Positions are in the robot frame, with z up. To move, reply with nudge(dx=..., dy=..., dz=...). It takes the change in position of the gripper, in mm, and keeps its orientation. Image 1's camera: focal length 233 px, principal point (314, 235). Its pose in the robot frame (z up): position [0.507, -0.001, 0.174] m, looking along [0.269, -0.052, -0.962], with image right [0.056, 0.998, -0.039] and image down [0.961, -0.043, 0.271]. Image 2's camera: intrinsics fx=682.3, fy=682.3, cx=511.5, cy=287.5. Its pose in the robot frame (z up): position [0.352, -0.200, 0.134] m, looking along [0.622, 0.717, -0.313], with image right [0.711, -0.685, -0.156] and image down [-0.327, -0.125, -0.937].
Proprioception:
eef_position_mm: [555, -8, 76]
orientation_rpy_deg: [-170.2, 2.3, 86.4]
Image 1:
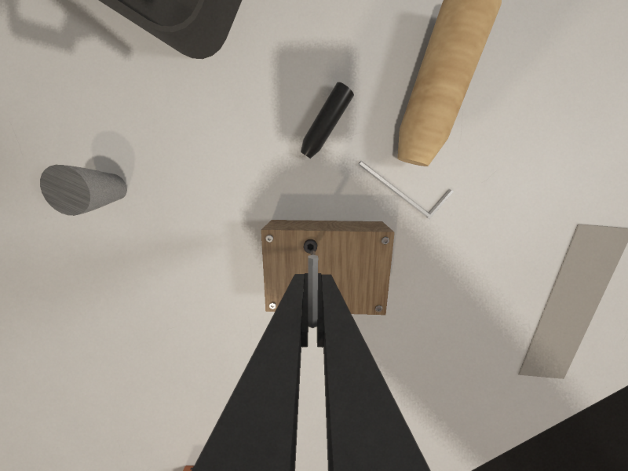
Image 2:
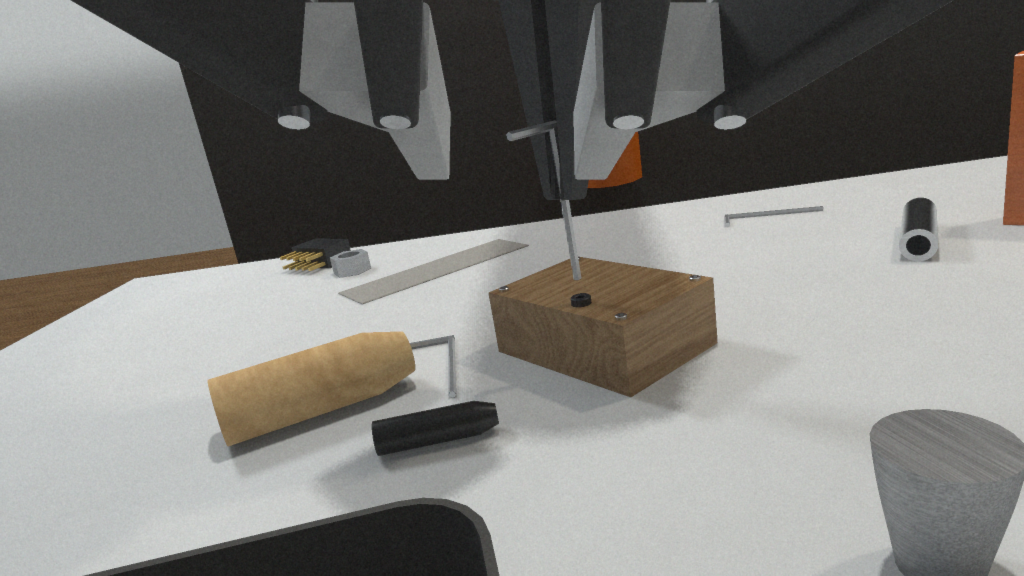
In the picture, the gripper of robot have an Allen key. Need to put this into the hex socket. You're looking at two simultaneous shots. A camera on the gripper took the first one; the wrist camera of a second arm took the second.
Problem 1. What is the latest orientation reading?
[-170.2, 2.3, 86.4]
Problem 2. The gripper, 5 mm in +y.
nudge(dx=0, dy=5, dz=0)
